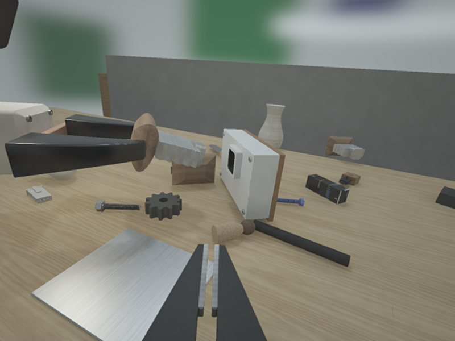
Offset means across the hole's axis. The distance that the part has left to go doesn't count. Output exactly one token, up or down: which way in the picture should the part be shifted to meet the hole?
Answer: down
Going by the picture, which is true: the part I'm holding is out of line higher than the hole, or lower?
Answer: higher
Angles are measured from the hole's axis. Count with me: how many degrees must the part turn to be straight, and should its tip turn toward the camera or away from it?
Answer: 11 degrees, toward the camera.
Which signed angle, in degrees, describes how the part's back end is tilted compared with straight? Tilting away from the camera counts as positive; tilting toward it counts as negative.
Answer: -11°
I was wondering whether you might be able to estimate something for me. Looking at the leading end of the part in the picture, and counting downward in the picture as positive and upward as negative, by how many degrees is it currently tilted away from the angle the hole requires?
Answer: +14°
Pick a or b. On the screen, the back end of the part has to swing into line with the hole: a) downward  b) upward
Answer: a
